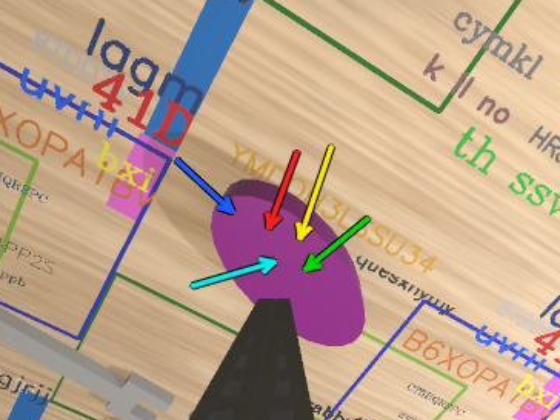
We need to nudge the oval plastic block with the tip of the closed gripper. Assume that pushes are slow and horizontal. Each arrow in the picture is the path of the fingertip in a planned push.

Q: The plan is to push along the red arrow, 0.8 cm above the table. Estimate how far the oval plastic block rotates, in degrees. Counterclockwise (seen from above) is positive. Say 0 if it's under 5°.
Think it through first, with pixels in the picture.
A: The push goes from [297, 152] to [269, 227].
In the picture, it goes mostly down.
The center of mass is at [292, 263]. Projected to the push's height, it's at [293, 257].
The push's line passes left of the center of mass.
Pushing down, left of the center of mass, turns it counterclockwise.
Answer: 19
